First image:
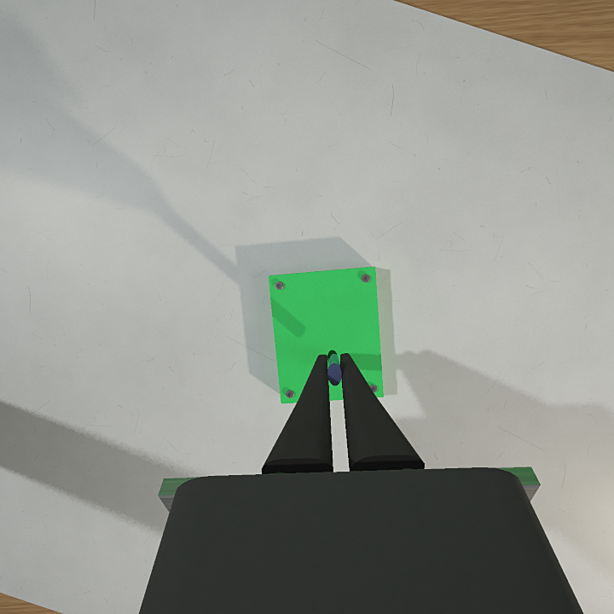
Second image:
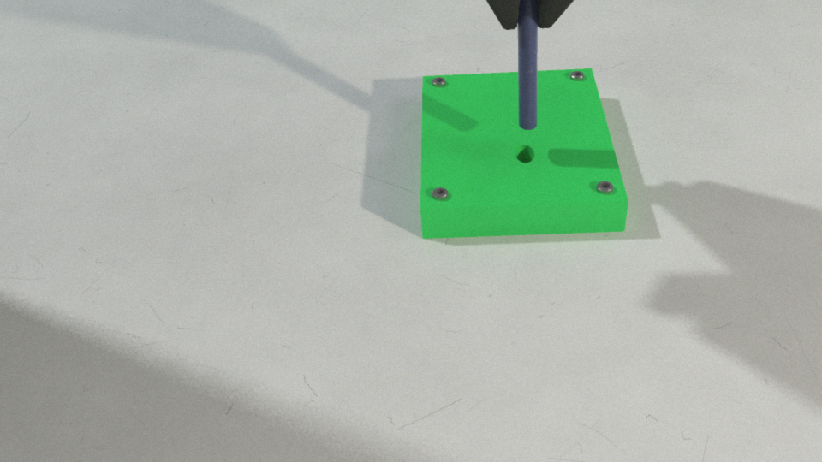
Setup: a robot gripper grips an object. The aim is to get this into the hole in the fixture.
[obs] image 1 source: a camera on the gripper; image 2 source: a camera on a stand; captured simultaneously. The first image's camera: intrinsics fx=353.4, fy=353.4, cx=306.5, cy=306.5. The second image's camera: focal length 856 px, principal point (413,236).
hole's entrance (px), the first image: (332,358)
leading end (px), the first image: (334,362)
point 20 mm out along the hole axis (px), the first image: (333,369)
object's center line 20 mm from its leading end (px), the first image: (334,366)
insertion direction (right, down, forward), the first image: [0.05, -0.12, 0.99]
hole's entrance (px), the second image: (524,153)
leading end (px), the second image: (527,124)
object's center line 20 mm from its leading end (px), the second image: (527,56)
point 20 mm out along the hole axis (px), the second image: (526,94)
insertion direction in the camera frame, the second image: [0.06, 0.75, 0.65]
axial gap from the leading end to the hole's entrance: 10.0 mm
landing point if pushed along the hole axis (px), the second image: (527,152)
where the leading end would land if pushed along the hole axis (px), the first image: (333,357)

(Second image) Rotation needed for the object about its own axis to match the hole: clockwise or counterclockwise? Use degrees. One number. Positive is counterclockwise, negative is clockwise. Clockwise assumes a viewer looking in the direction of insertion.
1

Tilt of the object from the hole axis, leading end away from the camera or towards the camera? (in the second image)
towards

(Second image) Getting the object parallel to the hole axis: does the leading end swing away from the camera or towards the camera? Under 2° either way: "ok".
away

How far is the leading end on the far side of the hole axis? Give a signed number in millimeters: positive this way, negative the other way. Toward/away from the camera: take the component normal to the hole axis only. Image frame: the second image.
0.5

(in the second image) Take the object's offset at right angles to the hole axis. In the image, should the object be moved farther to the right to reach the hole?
No

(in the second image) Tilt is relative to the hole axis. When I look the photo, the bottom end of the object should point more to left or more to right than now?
left
